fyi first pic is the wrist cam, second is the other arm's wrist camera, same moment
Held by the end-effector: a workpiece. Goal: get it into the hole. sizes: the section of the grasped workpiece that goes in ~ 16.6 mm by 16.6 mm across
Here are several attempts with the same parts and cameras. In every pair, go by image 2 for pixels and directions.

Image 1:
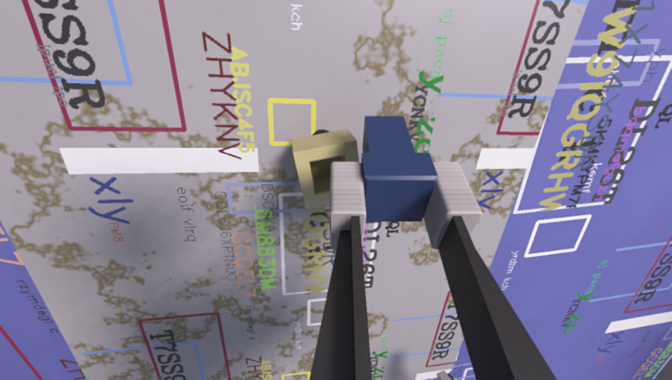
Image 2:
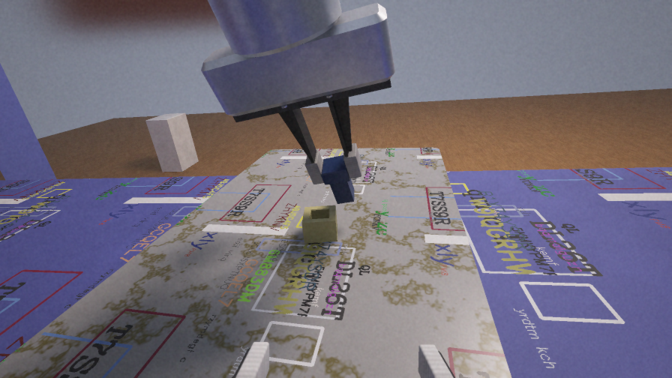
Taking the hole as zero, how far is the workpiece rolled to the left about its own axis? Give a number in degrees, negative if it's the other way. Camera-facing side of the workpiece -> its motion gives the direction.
7

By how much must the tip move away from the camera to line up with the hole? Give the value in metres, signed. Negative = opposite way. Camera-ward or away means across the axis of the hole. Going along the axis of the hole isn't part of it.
-0.018

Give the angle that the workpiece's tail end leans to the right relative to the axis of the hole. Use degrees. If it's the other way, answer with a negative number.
-12

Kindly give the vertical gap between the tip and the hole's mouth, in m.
0.006 m

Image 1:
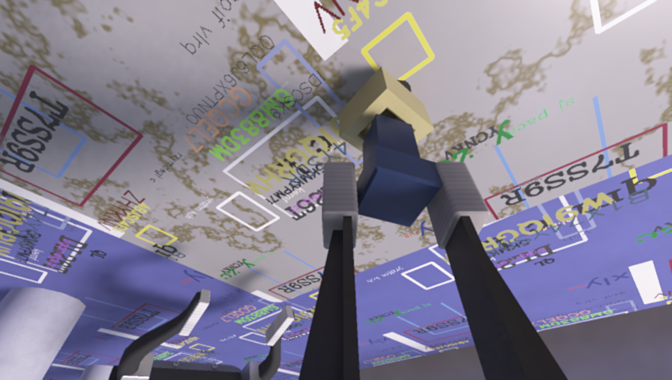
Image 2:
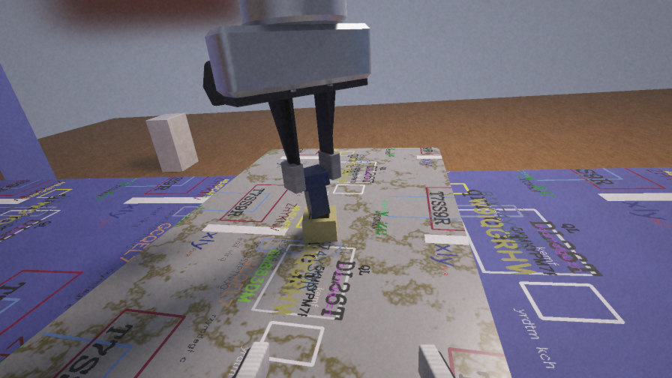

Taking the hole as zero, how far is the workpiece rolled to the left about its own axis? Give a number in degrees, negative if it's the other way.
-22

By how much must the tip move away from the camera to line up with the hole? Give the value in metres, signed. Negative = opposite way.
0.000

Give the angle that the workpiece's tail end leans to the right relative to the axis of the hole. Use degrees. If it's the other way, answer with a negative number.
-4

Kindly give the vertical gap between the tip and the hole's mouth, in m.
0.001 m
